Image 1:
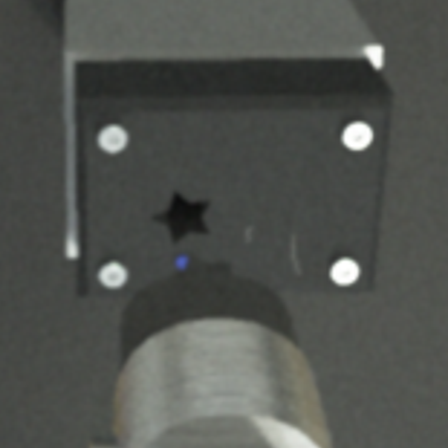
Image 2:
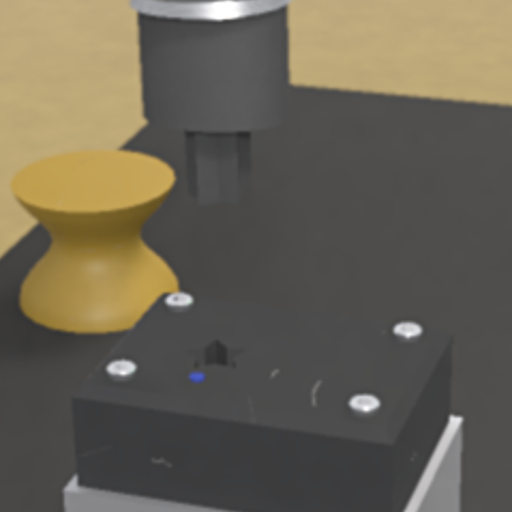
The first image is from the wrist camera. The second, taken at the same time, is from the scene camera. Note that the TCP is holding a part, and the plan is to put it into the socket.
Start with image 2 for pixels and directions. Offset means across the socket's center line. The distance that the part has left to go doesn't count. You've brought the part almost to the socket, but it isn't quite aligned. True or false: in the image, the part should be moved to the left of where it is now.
True
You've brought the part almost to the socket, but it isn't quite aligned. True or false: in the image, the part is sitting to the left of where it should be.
False
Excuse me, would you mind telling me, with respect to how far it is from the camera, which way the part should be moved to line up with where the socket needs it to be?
Nearer the camera
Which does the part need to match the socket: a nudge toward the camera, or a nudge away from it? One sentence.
It needs a nudge toward the camera.
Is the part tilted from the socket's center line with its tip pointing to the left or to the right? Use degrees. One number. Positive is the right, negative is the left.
0.6
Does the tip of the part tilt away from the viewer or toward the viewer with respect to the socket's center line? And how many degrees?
4.1° toward
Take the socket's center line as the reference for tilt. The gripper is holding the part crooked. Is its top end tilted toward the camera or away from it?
away
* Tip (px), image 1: (199, 279)
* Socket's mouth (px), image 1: (184, 217)
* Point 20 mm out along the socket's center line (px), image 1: (196, 291)
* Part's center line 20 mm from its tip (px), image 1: (210, 365)
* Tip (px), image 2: (219, 197)
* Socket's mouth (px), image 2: (215, 354)
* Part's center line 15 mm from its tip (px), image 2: (215, 92)
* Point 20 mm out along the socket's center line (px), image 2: (211, 226)
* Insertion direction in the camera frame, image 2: [0.03, 0.89, 0.46]
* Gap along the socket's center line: 22.8 mm
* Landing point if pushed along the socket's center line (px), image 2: (224, 343)
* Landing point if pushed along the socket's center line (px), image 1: (184, 195)
